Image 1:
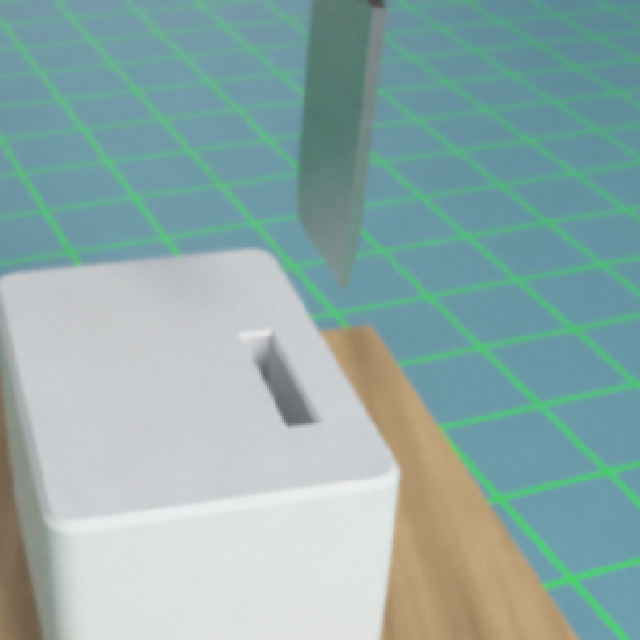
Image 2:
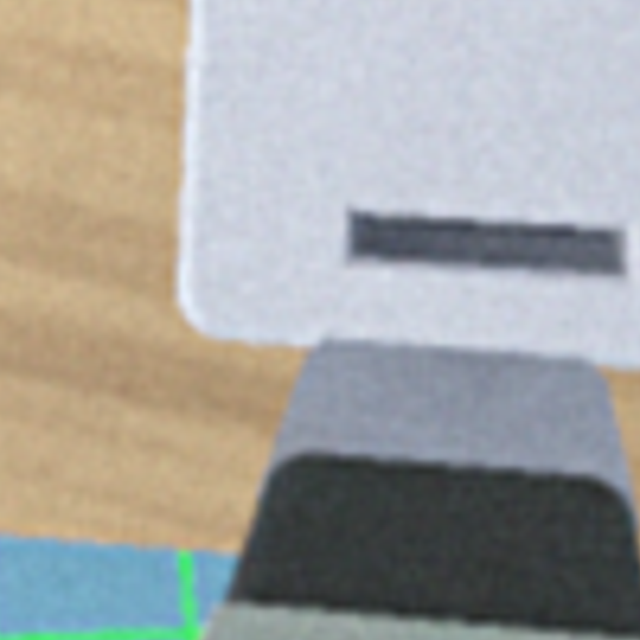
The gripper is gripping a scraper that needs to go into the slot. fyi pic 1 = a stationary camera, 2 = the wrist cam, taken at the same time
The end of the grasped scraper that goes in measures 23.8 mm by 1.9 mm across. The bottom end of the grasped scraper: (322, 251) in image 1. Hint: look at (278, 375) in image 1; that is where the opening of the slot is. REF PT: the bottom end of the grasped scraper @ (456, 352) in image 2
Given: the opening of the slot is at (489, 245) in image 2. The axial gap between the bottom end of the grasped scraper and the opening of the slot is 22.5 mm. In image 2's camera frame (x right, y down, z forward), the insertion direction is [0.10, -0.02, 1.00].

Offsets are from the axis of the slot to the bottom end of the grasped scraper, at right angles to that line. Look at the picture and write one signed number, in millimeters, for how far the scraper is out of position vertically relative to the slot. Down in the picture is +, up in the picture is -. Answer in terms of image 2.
+4.9 mm

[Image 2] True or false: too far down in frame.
True

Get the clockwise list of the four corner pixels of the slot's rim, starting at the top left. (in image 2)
(352, 212), (632, 230), (629, 278), (350, 260)

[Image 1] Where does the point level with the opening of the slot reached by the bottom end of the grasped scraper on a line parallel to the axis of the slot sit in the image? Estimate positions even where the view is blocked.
(313, 381)

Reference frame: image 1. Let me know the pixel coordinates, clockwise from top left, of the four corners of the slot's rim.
(242, 334), (269, 331), (316, 420), (287, 424)

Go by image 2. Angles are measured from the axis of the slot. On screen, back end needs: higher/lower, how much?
Higher, 2°

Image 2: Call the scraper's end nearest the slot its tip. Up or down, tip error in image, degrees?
Up 2°

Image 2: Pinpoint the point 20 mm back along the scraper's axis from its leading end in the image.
(451, 428)

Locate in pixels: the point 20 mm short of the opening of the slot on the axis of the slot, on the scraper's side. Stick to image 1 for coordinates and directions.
(283, 262)

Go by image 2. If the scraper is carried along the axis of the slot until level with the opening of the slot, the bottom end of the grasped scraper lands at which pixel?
(459, 295)

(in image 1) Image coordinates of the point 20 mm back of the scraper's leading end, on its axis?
(335, 120)
